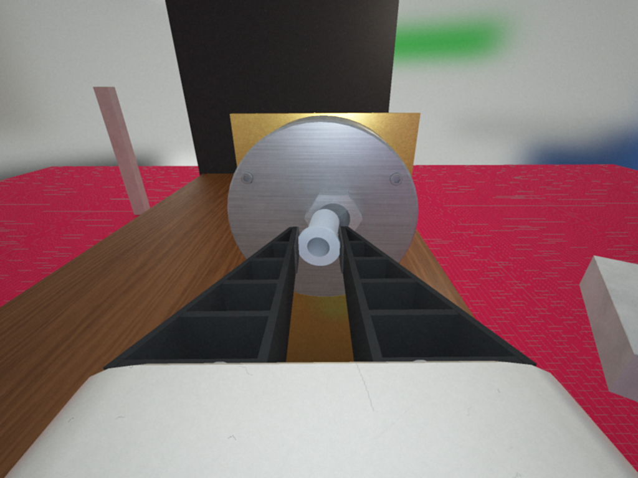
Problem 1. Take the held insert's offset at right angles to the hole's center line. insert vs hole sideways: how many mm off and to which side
4 mm, left
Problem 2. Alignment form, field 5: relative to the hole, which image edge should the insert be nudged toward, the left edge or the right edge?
Right edge
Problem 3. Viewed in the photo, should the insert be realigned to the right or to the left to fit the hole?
Right
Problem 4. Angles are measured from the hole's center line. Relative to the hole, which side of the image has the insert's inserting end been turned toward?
Right
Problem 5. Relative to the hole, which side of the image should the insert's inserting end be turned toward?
Left
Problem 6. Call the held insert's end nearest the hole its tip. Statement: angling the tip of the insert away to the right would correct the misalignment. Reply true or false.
false
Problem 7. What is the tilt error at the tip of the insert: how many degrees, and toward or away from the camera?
2° toward the camera
